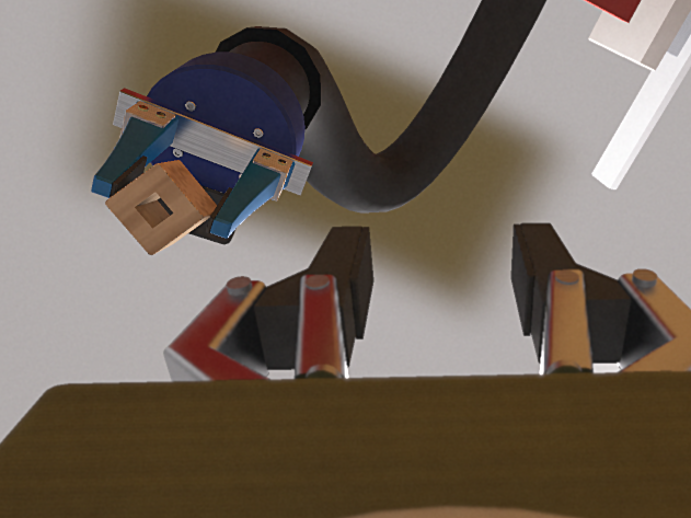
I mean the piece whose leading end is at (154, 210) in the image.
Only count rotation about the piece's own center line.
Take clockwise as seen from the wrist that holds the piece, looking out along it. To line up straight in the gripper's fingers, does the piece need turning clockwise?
yes
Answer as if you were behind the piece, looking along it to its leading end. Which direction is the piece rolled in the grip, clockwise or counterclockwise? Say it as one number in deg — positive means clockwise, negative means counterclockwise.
-32
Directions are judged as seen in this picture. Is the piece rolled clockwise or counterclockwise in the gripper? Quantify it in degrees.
32 degrees clockwise
